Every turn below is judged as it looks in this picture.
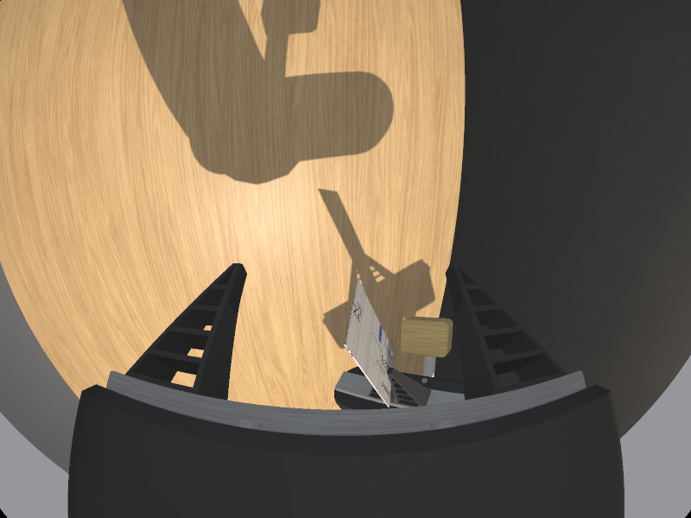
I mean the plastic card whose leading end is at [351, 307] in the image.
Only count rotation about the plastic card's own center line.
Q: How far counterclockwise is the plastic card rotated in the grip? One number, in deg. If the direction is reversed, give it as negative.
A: 18
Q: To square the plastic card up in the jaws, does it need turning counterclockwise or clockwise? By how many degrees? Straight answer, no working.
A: 18° clockwise
